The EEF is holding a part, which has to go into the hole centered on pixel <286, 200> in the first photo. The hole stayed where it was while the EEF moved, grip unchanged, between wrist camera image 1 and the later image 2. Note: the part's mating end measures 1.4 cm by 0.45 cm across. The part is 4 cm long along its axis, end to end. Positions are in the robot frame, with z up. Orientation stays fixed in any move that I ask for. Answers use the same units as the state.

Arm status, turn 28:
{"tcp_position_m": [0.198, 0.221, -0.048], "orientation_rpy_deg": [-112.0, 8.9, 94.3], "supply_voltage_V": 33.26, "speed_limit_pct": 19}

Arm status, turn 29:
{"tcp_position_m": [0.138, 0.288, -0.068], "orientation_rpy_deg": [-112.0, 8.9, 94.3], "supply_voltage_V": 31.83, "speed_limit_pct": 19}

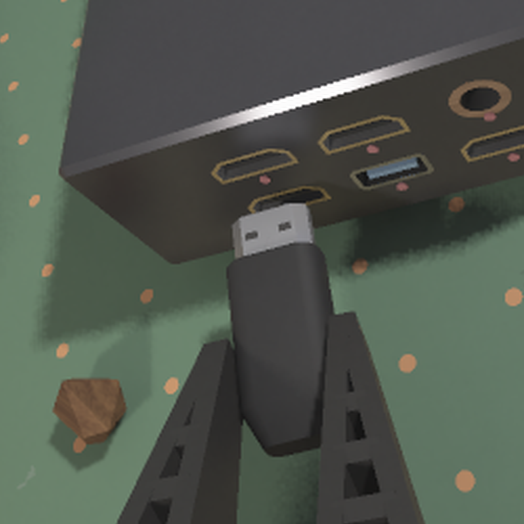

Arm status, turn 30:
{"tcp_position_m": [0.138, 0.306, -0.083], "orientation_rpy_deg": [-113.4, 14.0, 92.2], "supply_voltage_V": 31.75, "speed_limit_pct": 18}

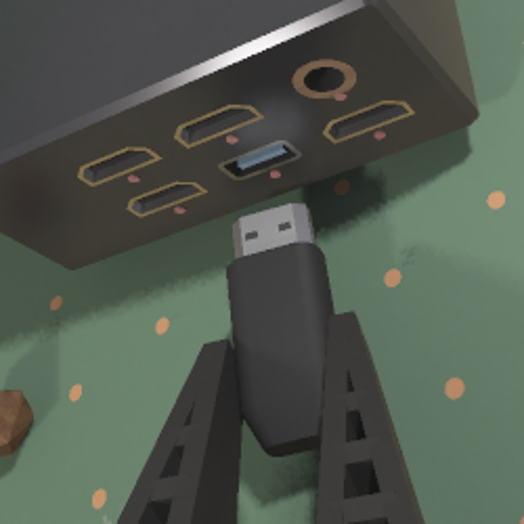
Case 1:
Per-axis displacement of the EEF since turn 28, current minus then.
[-0.060, 0.085, -0.035]
